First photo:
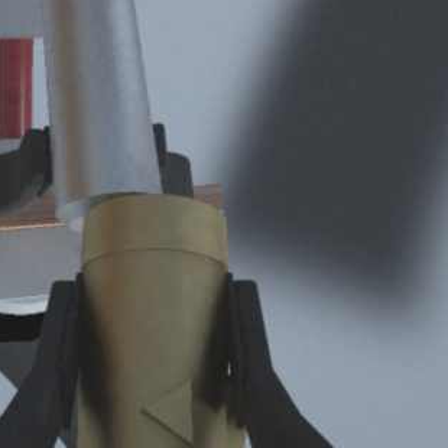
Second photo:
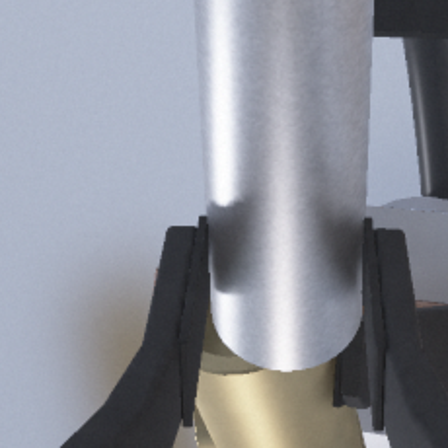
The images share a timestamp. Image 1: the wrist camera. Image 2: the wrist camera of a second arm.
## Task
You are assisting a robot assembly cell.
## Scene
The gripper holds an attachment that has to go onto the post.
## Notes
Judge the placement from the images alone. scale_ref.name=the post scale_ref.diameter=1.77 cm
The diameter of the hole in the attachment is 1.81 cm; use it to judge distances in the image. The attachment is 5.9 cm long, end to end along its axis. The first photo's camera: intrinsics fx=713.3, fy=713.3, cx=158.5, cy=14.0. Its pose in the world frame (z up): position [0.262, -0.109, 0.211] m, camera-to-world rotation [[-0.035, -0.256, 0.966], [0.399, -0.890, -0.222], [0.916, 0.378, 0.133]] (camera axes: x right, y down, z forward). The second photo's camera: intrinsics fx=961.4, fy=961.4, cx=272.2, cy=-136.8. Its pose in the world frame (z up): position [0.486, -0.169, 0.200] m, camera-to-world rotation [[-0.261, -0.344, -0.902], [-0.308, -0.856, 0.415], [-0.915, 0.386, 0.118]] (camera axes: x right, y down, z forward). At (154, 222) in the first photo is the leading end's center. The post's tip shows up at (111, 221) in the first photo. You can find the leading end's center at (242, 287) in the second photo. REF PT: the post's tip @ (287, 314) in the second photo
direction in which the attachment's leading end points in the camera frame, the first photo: [0.00, -0.79, 0.61]
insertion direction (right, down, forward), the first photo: [-0.14, -0.86, 0.49]
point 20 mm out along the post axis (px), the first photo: (125, 356)
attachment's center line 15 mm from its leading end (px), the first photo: (154, 323)
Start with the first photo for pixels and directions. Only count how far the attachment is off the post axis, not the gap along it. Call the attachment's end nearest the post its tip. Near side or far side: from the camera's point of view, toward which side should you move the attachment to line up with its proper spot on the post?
Far side
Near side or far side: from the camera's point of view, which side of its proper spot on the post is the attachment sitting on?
Near side
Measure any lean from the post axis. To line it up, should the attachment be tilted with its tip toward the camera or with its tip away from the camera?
Tilt it 8° with its tip toward the camera.
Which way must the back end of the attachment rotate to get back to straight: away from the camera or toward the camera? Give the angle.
Away from the camera, 8°
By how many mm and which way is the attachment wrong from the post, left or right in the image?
6.8 mm right
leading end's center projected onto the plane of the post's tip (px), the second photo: (242, 274)
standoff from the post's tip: 2.2 mm
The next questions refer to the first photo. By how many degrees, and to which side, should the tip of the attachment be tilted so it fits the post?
8° to the left
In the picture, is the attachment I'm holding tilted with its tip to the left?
No
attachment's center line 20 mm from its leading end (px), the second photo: (272, 379)
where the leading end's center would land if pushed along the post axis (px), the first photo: (152, 208)
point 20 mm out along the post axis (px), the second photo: (288, 424)
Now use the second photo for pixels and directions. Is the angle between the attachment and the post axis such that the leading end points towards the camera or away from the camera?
towards
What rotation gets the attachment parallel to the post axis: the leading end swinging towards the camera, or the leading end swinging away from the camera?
away
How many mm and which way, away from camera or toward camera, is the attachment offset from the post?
6.0 mm away from the camera.
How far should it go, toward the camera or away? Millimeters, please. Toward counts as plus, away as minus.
+6.0 mm
